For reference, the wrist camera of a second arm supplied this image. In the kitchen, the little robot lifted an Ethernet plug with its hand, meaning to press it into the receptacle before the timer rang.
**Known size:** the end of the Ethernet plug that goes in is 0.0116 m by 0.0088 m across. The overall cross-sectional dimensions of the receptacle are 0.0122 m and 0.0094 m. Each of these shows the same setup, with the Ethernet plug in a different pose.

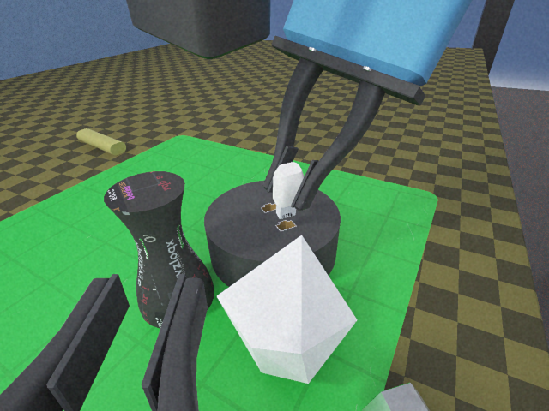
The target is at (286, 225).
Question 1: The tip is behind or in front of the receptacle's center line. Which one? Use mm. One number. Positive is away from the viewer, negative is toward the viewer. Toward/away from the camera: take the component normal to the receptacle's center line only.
-1
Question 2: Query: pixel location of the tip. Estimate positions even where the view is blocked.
(285, 214)

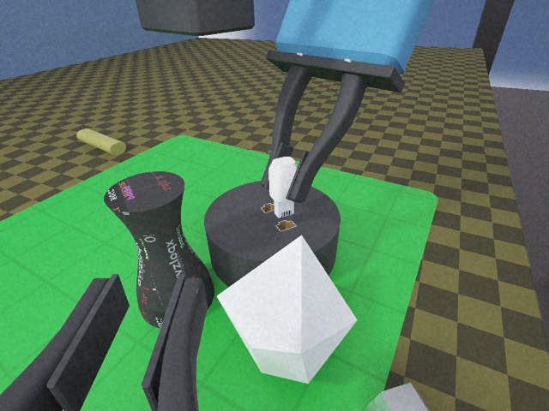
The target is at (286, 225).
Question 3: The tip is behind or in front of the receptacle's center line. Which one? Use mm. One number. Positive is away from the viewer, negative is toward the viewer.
1
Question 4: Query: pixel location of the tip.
(284, 213)

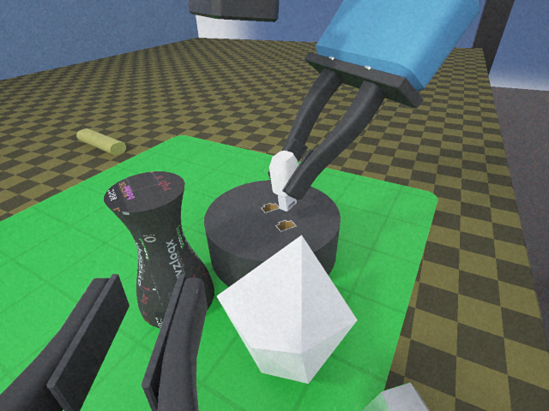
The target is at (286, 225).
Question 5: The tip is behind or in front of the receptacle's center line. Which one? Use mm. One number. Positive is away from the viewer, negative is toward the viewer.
8
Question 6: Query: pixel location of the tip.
(288, 205)

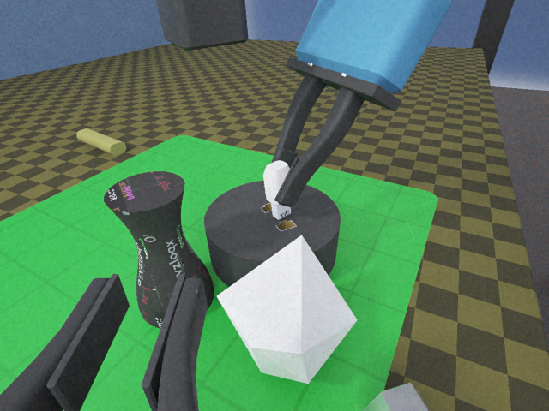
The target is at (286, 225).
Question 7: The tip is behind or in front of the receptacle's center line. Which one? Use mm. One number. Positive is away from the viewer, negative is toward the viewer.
9
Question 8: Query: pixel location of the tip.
(281, 214)

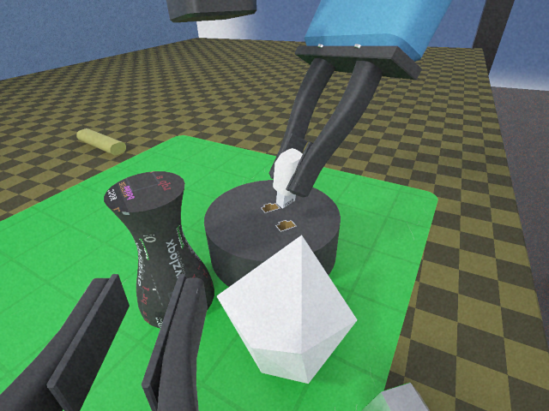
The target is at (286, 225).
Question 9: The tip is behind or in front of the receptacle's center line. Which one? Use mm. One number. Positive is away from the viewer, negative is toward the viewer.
4
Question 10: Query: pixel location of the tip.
(285, 202)

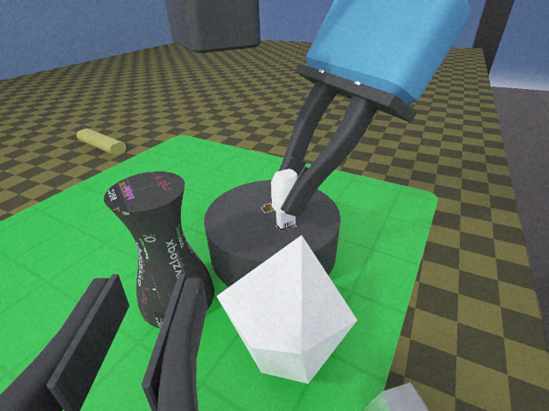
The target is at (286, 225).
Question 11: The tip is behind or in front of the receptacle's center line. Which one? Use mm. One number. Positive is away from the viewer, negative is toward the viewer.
0
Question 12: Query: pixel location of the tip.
(286, 224)

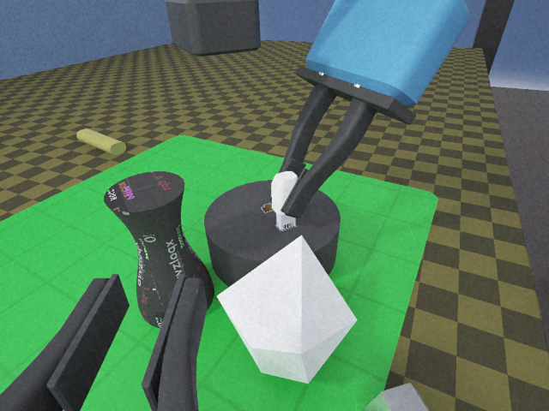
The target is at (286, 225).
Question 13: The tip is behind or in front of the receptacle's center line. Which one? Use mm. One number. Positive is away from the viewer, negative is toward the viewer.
0
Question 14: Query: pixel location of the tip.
(286, 225)

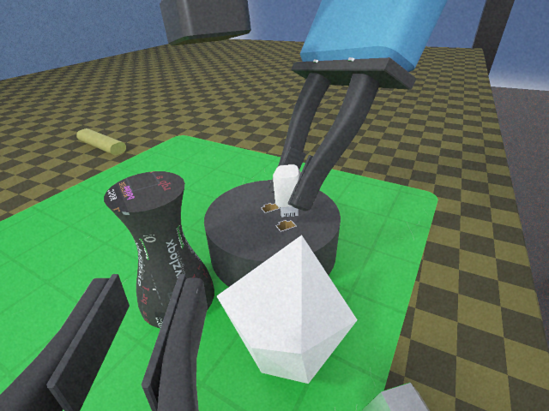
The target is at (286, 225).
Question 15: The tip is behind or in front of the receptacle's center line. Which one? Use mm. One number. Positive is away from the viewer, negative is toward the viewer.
1
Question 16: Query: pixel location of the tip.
(289, 212)
